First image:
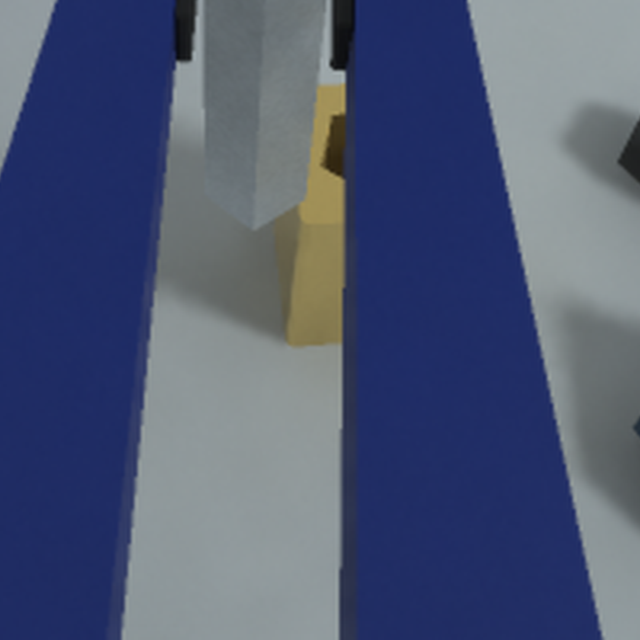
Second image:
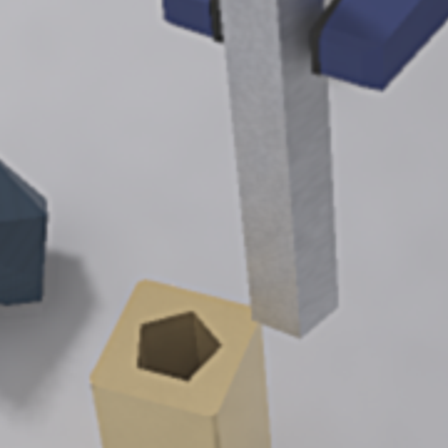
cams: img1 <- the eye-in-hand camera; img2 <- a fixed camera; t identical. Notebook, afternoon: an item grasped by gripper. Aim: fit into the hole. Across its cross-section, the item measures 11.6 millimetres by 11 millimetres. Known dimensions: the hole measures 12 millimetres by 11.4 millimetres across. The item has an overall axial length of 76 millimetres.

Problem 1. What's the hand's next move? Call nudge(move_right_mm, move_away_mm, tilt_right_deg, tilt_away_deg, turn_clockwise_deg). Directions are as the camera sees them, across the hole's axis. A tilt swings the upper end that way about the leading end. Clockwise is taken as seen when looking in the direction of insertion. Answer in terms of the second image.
nudge(-16.1, -0.3, 1, 2, -8)

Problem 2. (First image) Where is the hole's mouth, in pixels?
(366, 149)

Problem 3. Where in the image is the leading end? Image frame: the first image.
(255, 182)

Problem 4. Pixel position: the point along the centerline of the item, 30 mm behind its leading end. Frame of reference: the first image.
(263, 31)

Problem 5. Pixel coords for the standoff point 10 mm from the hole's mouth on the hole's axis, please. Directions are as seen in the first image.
(374, 107)

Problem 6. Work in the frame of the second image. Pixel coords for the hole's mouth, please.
(176, 345)

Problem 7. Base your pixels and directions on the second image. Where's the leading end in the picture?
(293, 302)

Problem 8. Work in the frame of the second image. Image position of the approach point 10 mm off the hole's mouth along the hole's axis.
(170, 299)

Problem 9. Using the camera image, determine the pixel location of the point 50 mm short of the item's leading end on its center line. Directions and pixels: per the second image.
(273, 40)

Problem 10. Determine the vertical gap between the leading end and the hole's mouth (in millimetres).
7 mm

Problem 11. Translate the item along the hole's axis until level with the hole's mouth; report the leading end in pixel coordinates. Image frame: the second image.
(294, 332)

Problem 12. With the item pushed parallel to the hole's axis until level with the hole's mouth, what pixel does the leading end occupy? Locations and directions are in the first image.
(254, 208)

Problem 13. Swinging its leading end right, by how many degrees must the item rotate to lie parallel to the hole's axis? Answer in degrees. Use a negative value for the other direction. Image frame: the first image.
-0.5
